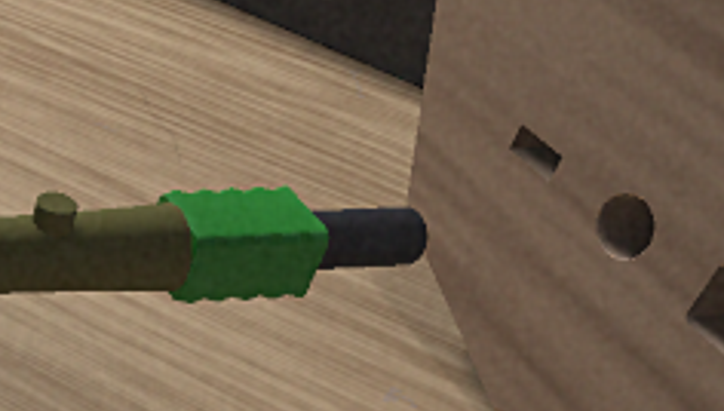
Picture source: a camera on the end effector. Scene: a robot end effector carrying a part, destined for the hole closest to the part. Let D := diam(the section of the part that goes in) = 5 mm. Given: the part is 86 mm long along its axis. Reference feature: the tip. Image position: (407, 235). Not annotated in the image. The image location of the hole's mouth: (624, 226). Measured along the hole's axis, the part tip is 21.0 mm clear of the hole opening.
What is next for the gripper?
It's lined up and straight, so push it straight in.
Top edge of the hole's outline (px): (623, 193)
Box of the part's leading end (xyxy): [387, 206, 428, 265]
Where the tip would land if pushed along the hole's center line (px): (627, 224)
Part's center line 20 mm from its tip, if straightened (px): (187, 247)
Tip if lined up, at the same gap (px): (405, 237)
